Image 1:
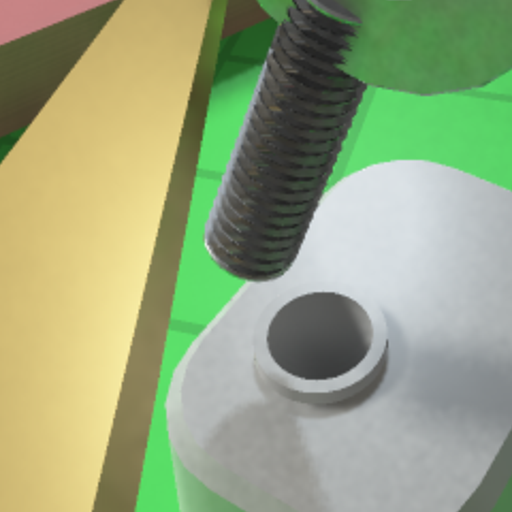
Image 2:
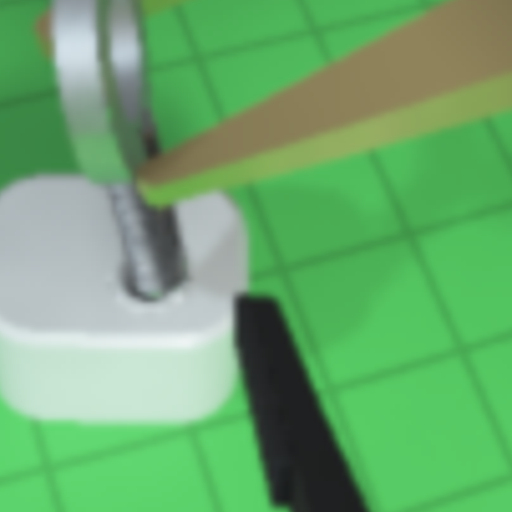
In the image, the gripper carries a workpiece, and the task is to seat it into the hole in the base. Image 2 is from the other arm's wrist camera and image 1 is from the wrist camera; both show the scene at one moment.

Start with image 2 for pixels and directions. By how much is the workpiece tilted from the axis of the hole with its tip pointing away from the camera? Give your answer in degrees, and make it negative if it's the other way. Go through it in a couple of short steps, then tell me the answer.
If it were straight, the workpiece would be seen about 30° from end-on
It's seen about 47° from end-on
Its upper end leans 47 - 30 = 17° further from the camera, so its tip points nearer to the camera
=> -17

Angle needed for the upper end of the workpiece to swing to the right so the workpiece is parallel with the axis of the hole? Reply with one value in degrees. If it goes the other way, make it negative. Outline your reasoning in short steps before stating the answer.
Tip at (161, 277)
50 mm back along its center line: (101, 31)
If it were straight, that would be at (164, 97)
The difference has a component of 65.5 px to the left
At about 6.96 px/mm, that's 65.5 / 6.96 = 9.4 mm
Its upper end leans asin(9.4 / 50) = 11° that way, so its tip points to the right
=> 11

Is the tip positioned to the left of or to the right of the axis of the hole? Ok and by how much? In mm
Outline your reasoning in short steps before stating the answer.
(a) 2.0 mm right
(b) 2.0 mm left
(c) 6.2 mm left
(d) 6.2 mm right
Tip at (161, 277), hole at (149, 274)
Gap along the axis ≈ 10.9 mm
Pushed straight in, it lands at (160, 308)
Its miss has a component of 11.4 px to the right
Scale that way ≈ 5.66 px/mm
Offset = 11.4 / 5.66 = 2.0 mm
=> a

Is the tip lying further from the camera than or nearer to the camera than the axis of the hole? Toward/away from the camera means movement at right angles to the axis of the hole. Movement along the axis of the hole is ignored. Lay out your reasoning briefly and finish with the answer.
Image 2: tip at (161, 277), hole at (149, 274)
Image 1: tip at (249, 245), hole at (320, 334)
Let g be the gap along the axis, d the offset away from image 2's camera, and s the offset to the right in image 2
s ≈ 2.0 mm
In image 2 it looks -0.5 mm out along the axis: 0.5 g + 0.87 d - 0.01 s = -0.5
In image 1 it looks 9.0 mm out along the axis: 0.65 g - 0.46 d - 0.61 s = 9.0
Solving: g = 10.9 mm, d = -6.8 mm
=> Nearer
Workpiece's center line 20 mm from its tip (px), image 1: (306, 98)
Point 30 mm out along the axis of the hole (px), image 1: (305, 110)
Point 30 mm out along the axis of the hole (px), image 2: (150, 180)
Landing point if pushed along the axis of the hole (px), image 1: (256, 321)
